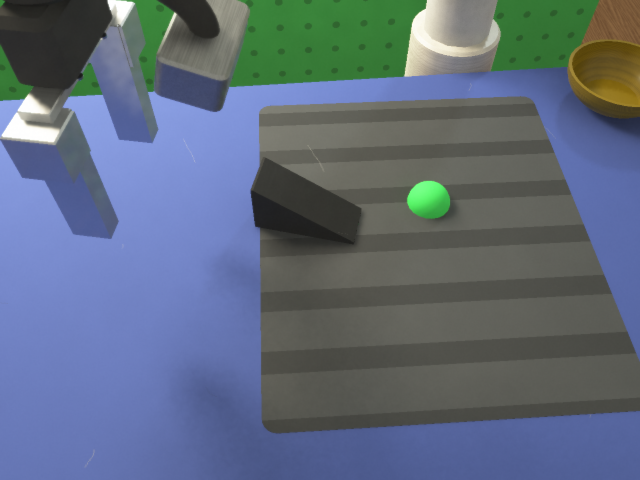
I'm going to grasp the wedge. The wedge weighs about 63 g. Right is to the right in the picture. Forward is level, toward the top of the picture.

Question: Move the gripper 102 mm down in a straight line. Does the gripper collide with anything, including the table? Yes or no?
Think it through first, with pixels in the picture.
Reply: Path of the gripper's tip: [119, 178] to [152, 265]
Height above the table: 94 mm to -8 mm
After 94 mm, a finger hits the table at [151, 300].
Answer: Yes
